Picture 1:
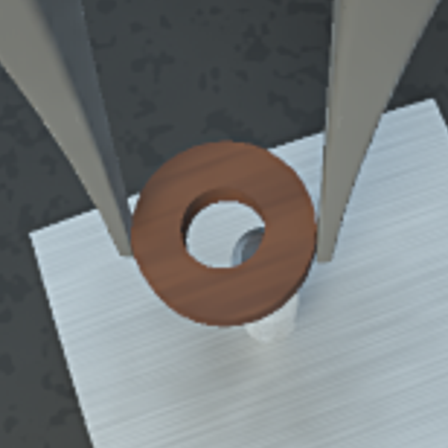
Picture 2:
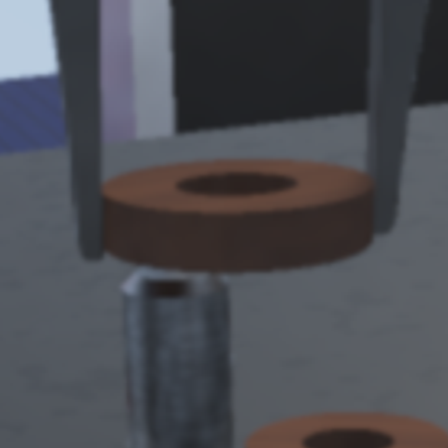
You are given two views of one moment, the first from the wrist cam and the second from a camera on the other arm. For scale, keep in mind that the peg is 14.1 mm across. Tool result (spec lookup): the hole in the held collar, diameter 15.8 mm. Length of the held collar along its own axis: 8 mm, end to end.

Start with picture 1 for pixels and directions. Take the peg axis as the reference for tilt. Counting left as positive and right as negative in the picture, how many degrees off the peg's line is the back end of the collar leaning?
2°

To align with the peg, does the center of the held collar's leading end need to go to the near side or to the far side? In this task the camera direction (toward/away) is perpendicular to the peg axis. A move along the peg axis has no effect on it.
Near side

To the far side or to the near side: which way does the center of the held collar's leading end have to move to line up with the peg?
Near side

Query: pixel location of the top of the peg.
[266, 256]

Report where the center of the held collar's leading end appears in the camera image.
[226, 239]

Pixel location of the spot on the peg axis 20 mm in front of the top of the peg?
[264, 224]

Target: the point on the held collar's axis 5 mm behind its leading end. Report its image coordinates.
[224, 231]

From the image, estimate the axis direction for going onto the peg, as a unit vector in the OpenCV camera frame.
[0.04, 0.19, 0.98]

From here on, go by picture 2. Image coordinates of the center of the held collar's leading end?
[235, 243]

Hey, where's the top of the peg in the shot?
[174, 270]

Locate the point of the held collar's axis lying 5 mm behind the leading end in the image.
[236, 205]

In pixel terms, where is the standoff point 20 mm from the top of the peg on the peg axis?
[169, 120]

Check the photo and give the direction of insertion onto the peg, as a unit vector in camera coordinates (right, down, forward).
[0.10, 0.94, 0.33]

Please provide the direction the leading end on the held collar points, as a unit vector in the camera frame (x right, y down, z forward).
[0.06, 0.95, 0.32]

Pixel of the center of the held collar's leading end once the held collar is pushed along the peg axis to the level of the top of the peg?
[236, 268]

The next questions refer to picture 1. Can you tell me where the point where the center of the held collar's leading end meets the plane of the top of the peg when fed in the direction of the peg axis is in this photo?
[227, 244]

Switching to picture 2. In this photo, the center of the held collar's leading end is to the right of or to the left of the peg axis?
Right
